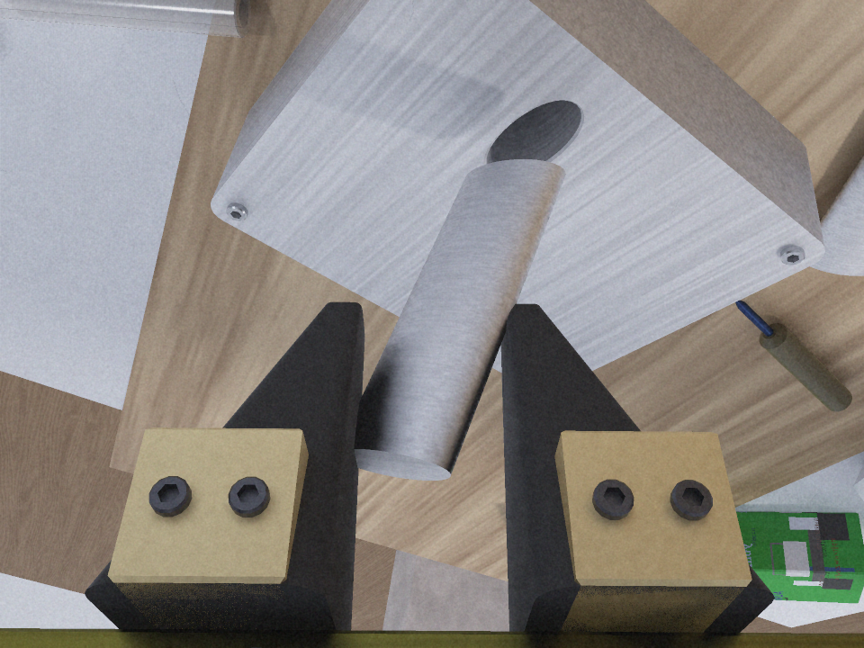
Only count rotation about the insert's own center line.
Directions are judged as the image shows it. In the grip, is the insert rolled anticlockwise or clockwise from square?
Anticlockwise
